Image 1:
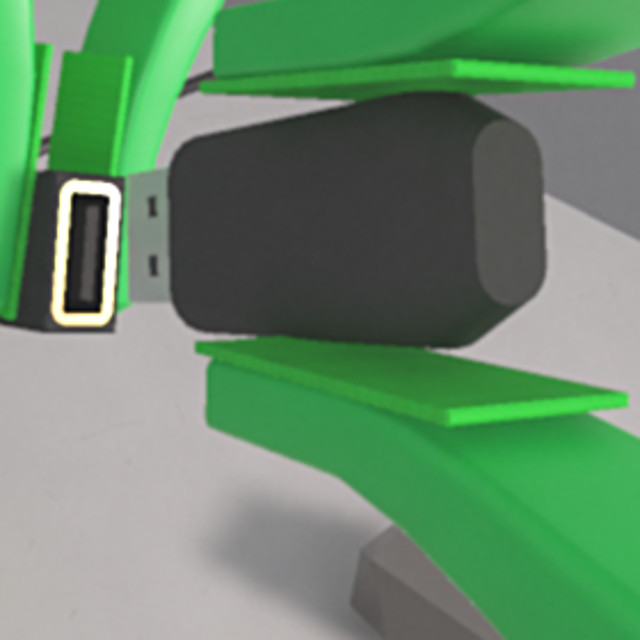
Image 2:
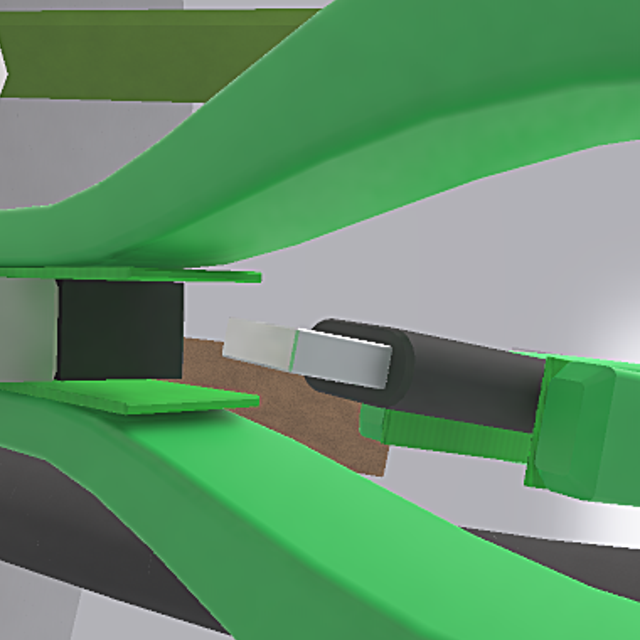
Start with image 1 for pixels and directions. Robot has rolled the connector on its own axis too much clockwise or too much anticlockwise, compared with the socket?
anticlockwise
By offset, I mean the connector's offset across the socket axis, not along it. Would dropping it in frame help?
Yes
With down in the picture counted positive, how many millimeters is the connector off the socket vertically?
-1.9 mm
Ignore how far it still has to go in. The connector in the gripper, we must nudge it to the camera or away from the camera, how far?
Away from the camera, 1.6 mm.
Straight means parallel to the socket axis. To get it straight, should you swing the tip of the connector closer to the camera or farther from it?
closer
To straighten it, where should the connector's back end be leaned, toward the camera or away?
It should be leaned away from the camera.
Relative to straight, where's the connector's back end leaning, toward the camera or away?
It's leaning toward the camera.
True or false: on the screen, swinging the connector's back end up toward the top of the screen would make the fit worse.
True
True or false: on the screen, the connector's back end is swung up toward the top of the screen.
True
